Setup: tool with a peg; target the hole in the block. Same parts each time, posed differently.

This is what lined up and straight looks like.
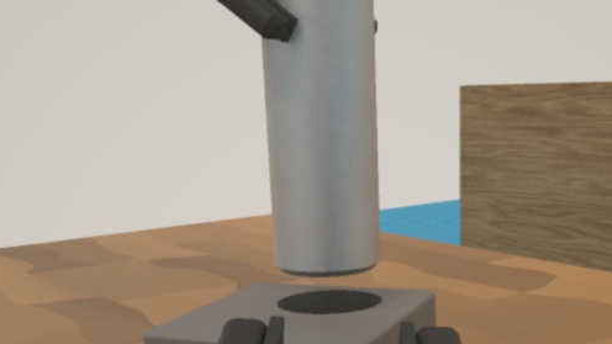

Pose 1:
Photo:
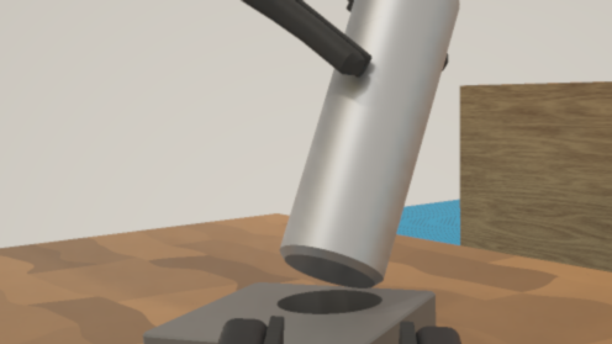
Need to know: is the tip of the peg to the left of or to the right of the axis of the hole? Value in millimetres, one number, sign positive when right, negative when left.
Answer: 0.4
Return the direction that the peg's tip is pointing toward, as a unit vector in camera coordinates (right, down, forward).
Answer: [-0.27, 0.95, -0.16]

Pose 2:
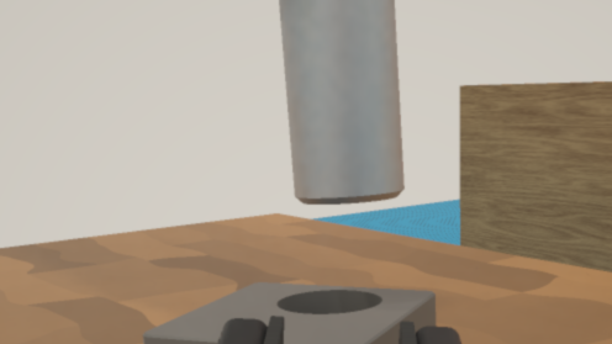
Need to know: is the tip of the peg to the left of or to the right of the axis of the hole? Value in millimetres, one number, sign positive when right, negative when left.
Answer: 7.0
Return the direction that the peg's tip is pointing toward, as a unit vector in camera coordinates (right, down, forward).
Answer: [0.07, 0.97, 0.25]

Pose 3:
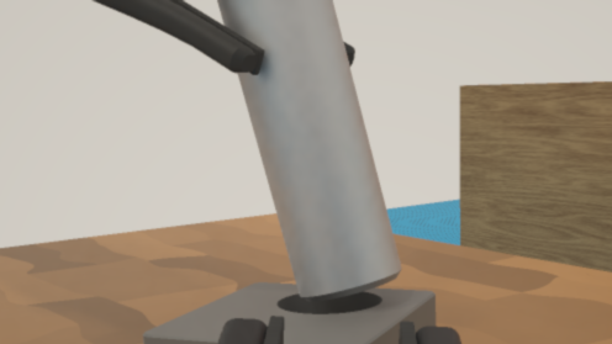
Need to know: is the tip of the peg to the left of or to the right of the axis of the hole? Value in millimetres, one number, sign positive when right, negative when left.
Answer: 6.9
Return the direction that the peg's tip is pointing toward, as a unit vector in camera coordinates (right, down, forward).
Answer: [0.26, 0.95, 0.18]

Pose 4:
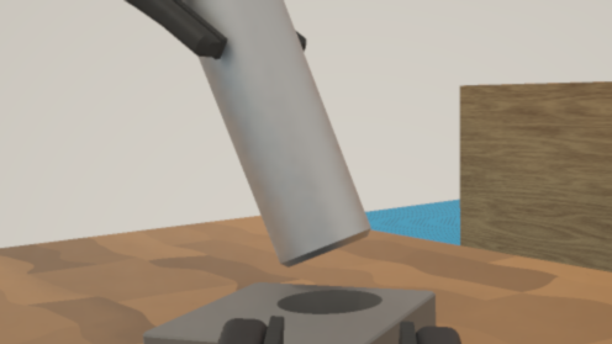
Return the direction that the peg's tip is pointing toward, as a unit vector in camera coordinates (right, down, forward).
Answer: [0.36, 0.92, 0.12]
